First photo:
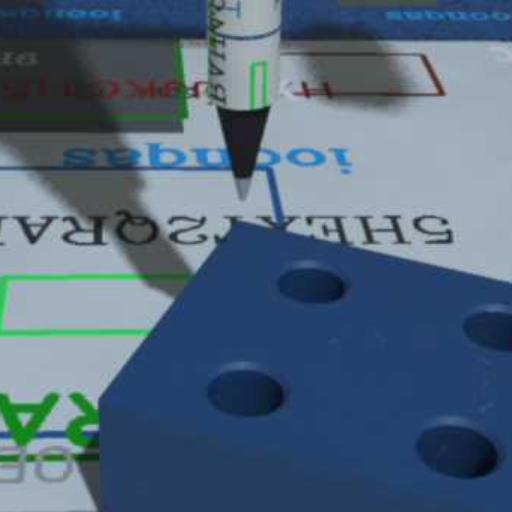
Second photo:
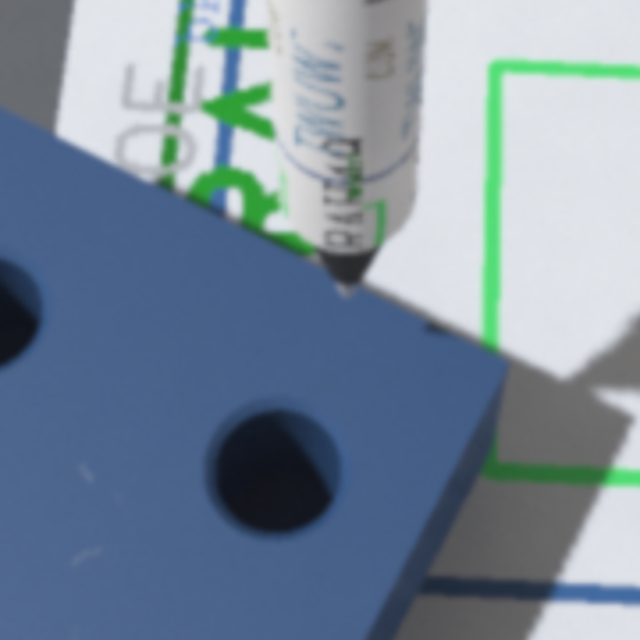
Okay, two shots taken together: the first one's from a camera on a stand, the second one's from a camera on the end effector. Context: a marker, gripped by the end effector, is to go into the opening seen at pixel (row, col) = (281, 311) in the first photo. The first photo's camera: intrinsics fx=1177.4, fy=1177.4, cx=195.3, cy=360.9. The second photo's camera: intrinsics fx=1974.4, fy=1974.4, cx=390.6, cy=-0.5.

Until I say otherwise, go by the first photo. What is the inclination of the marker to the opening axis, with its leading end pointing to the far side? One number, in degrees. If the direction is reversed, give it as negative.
1
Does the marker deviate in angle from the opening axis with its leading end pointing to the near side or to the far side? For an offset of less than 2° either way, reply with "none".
none
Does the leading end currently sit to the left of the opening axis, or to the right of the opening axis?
Left
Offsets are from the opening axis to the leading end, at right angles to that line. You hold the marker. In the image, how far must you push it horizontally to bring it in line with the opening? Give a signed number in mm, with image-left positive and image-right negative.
-15.8 mm
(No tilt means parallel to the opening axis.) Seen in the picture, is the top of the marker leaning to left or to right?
left
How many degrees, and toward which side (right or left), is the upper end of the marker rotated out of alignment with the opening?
3° to the left
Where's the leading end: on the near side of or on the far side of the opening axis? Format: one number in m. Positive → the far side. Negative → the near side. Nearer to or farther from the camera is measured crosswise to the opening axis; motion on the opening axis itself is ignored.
0.0048
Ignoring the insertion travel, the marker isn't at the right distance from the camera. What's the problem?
It's too far from the camera.
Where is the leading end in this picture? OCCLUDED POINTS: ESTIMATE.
(242, 199)
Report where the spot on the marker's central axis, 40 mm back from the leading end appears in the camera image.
(243, 12)
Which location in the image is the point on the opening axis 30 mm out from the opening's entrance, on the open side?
(324, 153)
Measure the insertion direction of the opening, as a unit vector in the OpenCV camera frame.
[-0.03, 0.80, 0.60]
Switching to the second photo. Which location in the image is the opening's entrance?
(277, 467)
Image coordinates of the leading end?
(348, 292)
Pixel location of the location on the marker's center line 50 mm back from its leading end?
(347, 46)
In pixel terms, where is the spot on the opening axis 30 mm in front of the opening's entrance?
(269, 372)
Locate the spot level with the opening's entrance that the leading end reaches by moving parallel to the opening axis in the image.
(347, 345)
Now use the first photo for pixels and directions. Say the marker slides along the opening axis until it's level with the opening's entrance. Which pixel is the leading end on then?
(238, 263)
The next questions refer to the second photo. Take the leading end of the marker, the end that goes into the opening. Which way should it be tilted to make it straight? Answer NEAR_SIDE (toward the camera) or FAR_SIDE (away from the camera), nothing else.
FAR_SIDE
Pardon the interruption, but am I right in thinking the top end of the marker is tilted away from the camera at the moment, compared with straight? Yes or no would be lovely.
Yes
